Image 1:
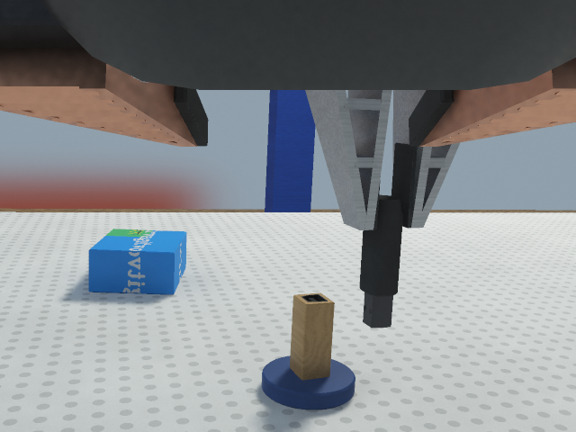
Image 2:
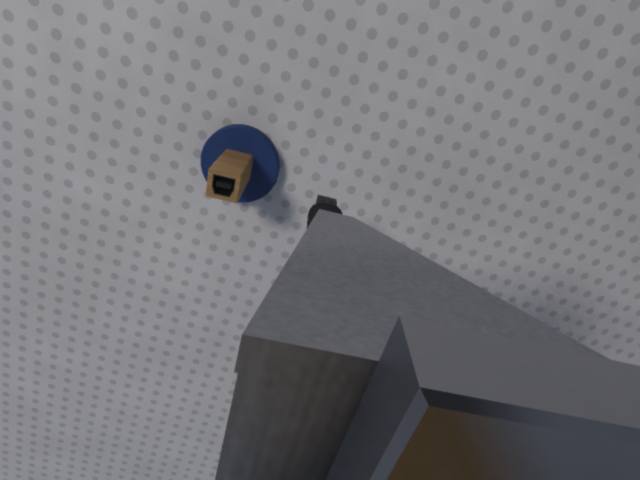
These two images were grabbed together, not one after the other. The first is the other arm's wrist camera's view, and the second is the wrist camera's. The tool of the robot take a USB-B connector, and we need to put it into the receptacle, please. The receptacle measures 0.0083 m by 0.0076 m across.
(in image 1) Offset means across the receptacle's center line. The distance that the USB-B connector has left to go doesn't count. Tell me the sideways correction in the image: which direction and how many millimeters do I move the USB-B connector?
Left, 23.7 mm
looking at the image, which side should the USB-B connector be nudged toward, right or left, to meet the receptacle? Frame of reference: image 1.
left
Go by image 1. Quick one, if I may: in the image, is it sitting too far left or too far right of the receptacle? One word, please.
right
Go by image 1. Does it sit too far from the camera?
No.
